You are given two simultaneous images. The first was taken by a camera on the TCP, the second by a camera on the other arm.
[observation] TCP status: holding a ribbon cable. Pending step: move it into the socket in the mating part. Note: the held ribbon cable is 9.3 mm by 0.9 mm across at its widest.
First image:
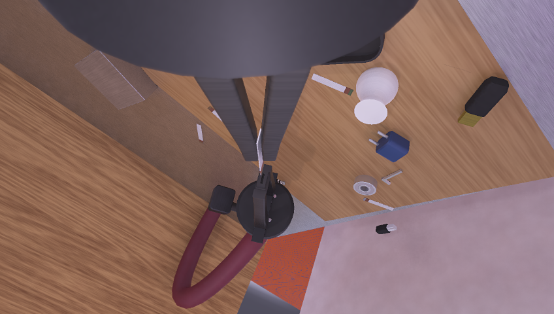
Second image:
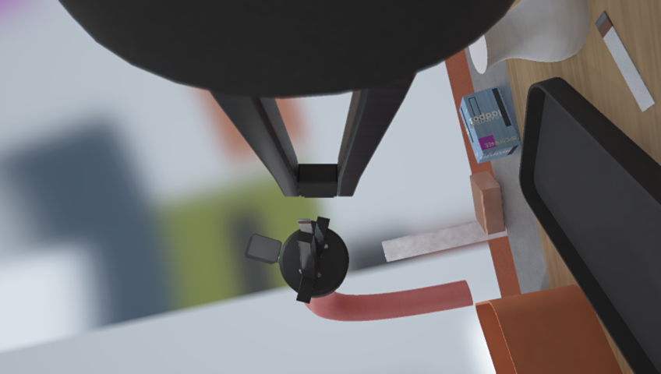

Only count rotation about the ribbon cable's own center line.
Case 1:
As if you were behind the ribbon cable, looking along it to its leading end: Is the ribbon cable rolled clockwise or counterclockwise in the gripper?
Clockwise
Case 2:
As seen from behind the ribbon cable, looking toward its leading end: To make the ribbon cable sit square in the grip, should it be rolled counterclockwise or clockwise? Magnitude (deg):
13° counterclockwise
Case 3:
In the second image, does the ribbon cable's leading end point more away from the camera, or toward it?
Toward
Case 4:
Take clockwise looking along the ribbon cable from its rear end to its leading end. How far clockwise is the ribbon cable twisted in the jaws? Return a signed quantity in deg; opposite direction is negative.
+13
